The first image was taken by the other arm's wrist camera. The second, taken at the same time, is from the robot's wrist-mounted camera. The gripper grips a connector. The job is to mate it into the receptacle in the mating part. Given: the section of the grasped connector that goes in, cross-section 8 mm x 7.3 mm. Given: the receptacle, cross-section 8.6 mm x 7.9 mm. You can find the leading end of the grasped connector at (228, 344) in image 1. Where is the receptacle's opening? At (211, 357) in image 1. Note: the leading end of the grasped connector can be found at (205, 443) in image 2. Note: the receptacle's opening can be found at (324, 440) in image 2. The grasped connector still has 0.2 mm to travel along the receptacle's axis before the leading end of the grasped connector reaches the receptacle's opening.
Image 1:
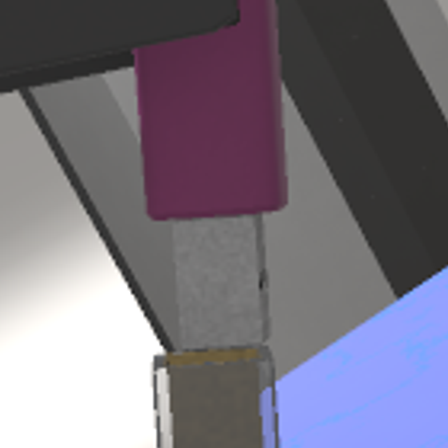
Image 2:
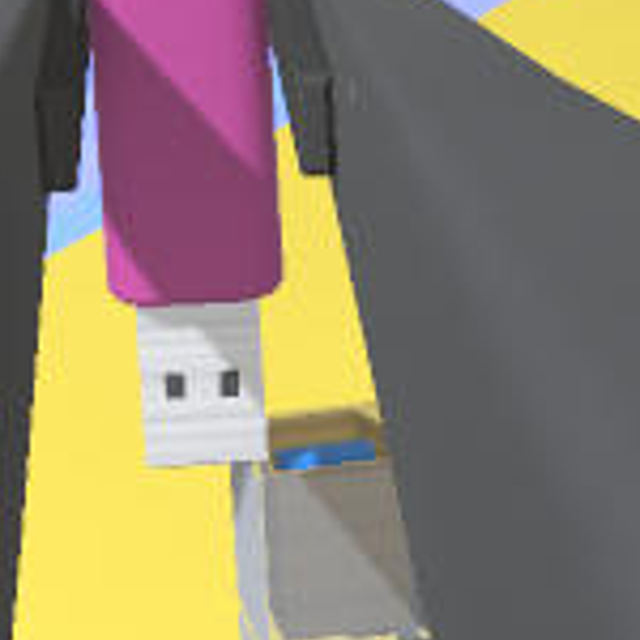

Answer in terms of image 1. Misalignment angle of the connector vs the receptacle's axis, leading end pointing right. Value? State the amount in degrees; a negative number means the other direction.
0.0
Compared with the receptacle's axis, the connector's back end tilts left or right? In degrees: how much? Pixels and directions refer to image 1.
0.0°
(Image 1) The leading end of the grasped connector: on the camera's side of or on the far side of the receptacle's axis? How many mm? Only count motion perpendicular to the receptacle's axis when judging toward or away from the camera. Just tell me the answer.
7.8 mm to the far side
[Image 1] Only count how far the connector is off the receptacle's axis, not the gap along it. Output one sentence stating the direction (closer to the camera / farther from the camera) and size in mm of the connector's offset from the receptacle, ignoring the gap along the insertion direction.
The connector is 7.8 mm farther from the camera.
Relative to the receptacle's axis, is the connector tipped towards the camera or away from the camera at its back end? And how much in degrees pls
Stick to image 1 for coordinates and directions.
0.0°
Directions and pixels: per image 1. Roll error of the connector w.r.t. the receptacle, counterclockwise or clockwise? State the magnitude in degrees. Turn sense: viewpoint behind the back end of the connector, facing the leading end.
9.7° clockwise
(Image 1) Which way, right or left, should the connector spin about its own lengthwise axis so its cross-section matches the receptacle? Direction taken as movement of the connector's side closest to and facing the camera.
Right
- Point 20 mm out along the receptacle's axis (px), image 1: (194, 127)
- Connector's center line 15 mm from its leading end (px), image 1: (216, 181)
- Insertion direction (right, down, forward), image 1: [0.08, 0.98, 0.17]
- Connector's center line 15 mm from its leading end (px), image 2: (192, 229)
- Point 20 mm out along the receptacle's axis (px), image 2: (308, 153)
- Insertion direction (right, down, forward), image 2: [0.07, 0.98, 0.17]
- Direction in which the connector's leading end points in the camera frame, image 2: [0.07, 0.98, 0.17]
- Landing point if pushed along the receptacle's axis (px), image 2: (206, 445)
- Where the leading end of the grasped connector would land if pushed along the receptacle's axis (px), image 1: (228, 345)
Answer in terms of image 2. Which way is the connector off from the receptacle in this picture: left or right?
left
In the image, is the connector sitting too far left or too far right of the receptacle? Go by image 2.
Left
